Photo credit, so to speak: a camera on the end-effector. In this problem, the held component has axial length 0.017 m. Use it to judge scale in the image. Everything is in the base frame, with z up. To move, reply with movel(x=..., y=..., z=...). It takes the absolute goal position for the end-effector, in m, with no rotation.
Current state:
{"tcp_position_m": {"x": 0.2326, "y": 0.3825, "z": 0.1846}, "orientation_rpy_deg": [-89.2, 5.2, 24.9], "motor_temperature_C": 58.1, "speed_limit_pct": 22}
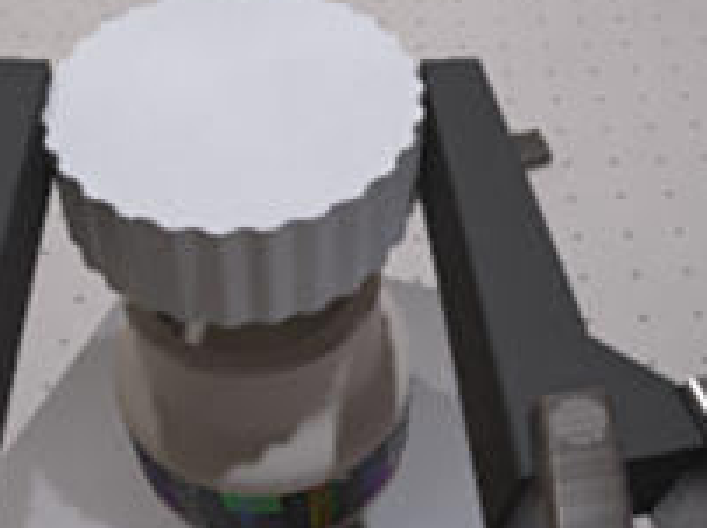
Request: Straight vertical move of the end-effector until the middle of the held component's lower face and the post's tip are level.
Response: movel(x=0.2326, y=0.3825, z=0.1621)
